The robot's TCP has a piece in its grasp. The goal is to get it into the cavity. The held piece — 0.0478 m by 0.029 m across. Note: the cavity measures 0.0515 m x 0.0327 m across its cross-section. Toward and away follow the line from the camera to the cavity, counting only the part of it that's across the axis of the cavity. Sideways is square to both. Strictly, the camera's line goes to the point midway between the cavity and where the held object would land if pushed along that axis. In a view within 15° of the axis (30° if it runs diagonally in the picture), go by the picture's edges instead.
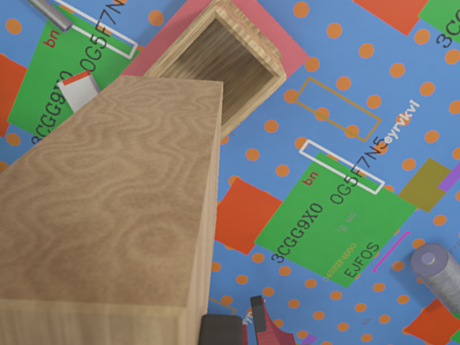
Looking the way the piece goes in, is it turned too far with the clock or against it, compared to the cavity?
Against it
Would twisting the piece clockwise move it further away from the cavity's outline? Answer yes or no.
No
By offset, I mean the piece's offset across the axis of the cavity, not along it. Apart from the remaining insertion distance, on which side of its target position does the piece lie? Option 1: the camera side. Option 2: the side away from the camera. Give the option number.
2
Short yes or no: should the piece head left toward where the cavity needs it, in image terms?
No
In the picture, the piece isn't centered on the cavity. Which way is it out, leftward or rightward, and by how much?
Leftward, 1.2 mm
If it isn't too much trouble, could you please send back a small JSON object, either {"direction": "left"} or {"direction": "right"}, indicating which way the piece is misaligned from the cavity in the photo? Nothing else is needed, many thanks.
{"direction": "left"}
